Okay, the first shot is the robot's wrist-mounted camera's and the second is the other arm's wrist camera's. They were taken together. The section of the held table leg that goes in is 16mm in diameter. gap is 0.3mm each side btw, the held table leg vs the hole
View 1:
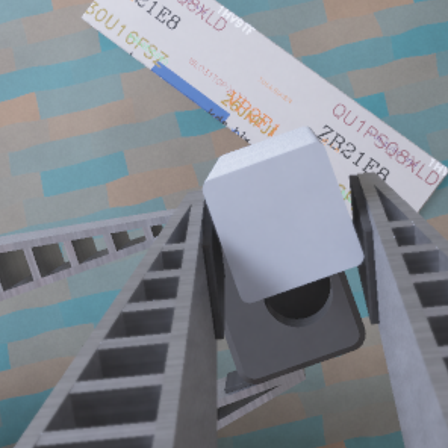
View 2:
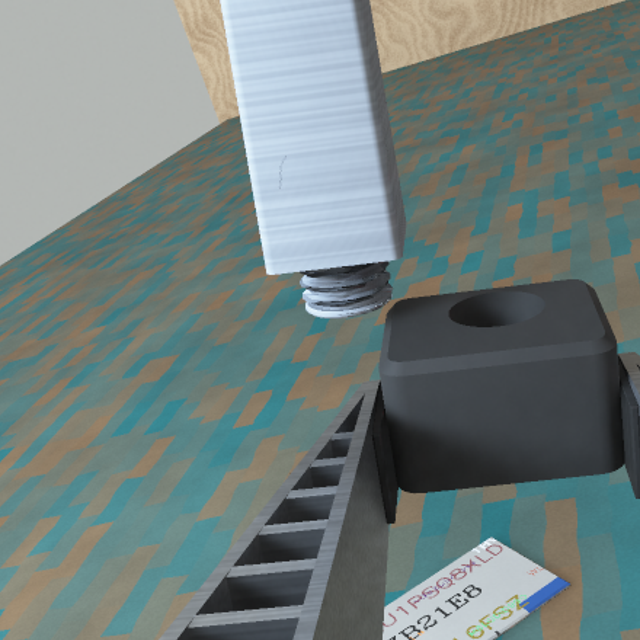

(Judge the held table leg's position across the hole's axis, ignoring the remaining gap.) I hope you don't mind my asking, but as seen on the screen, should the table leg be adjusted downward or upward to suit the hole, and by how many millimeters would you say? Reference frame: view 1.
Downward, 25.5 mm
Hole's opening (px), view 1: [297, 292]
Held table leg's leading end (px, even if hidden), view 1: [279, 185]
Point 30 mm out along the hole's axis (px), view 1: [301, 316]
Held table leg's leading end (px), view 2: [349, 303]
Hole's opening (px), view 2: [496, 308]
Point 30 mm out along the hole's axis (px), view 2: [477, 134]
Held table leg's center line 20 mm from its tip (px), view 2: [330, 192]
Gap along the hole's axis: 2.5 mm
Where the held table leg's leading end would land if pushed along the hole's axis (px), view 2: [351, 316]
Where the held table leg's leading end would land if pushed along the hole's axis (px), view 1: [279, 184]
